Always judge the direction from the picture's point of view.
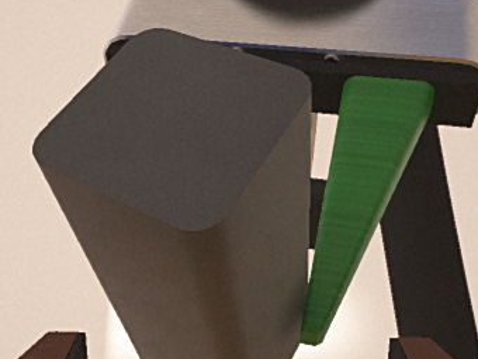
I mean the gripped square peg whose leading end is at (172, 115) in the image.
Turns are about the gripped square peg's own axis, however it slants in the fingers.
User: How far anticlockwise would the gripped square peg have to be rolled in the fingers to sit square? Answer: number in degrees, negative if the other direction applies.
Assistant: 17

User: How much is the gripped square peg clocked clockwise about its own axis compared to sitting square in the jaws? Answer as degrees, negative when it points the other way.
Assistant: 17
